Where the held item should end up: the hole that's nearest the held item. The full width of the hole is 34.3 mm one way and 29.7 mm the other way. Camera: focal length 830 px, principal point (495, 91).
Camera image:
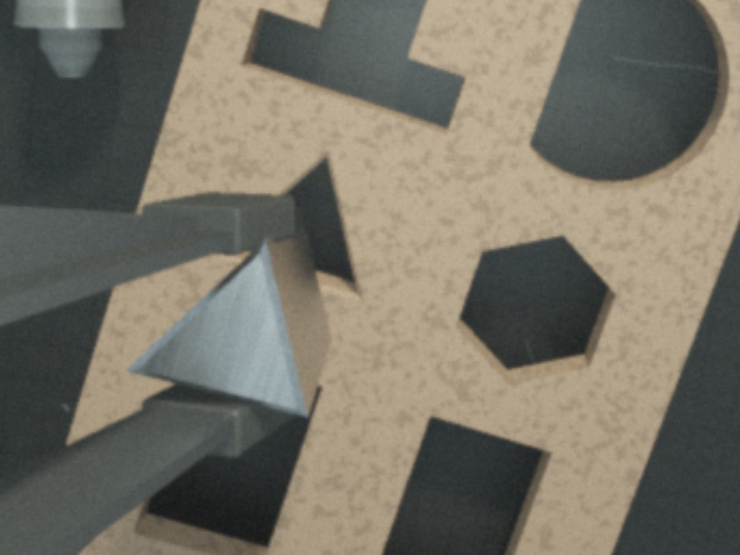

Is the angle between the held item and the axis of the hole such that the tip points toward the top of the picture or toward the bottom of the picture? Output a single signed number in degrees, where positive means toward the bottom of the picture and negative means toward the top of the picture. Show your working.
Tip at (277, 281)
50 mm back along its center line: (232, 343)
If it were straight, that would be at (210, 386)
The difference has a component of 41.0 px toward the top of the picture
At about 5.78 px/mm, that's 41.0 / 5.78 = 7.1 mm
Its tail end leans asin(7.1 / 50) = 8° that way, so its tip points toward the bottom of the picture
Final answer: 8

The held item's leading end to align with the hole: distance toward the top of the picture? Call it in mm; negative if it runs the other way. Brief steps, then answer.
Tip at (277, 281), hole at (300, 236)
Gap along the axis ≈ 9.1 mm
Pushed straight in, it lands at (286, 268)
Its miss has a component of 32.0 px toward the bottom of the picture
Scale that way ≈ 4.12 px/mm
Offset = 32.0 / 4.12 = 7.8 mm
Final answer: 7.8

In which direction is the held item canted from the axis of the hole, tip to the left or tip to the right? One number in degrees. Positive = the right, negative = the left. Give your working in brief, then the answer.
Tip at (277, 281)
50 mm back along its center line: (232, 343)
If it were straight, that would be at (210, 386)
The difference has a component of 21.9 px to the right
At about 6.13 px/mm, that's 21.9 / 6.13 = 3.6 mm
Its tail end leans asin(3.6 / 50) = 4° that way, so its tip points to the left
Final answer: -4

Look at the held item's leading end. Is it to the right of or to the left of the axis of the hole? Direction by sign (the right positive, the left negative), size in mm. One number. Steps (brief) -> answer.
Tip at (277, 281), hole at (300, 236)
Gap along the axis ≈ 9.1 mm
Pushed straight in, it lands at (286, 268)
Its miss has a component of 15.3 px to the left
Scale that way ≈ 4.29 px/mm
Offset = 15.3 / 4.29 = 3.6 mm
Final answer: -3.6

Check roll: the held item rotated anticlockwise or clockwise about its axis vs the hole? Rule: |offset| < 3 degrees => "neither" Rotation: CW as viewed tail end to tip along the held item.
neither

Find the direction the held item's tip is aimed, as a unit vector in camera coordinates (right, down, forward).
[-0.11, 0.02, 0.99]

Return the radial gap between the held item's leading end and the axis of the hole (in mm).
8.5 mm
